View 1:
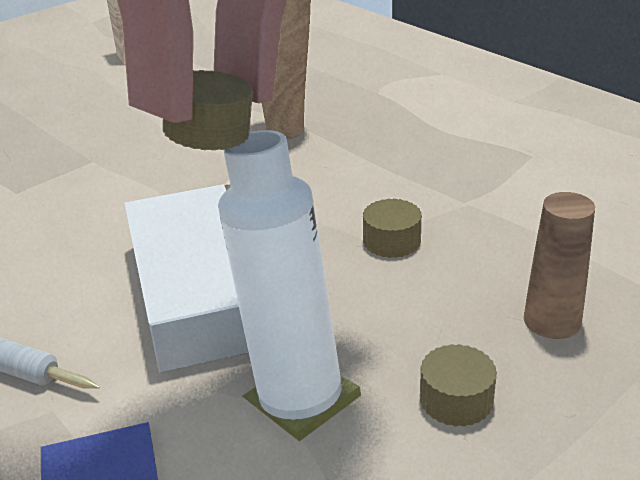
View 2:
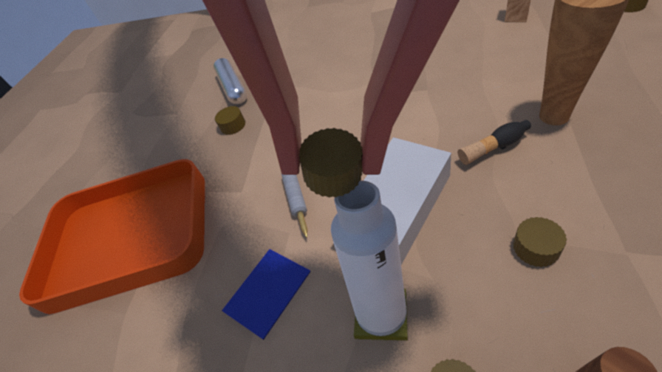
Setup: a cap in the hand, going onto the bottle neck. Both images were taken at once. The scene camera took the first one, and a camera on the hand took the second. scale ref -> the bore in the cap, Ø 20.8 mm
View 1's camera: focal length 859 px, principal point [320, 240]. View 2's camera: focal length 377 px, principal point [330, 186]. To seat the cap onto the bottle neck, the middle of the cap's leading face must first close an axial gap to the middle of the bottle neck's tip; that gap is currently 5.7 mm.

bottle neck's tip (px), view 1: [254, 142]
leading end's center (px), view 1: [206, 131]
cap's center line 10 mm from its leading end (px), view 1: [207, 100]
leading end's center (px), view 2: [332, 172]
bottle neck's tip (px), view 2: [356, 195]
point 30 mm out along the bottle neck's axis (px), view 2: [344, 137]
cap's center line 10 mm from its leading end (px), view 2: [331, 158]
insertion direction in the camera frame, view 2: [0.19, 0.72, 0.66]
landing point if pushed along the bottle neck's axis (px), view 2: [334, 182]
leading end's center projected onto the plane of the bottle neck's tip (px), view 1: [209, 148]

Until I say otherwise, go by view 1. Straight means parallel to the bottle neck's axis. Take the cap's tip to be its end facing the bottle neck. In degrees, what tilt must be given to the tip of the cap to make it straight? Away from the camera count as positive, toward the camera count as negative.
-4.8°

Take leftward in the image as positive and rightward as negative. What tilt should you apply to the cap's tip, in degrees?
-13.8°

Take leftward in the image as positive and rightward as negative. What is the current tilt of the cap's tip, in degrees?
13.8°
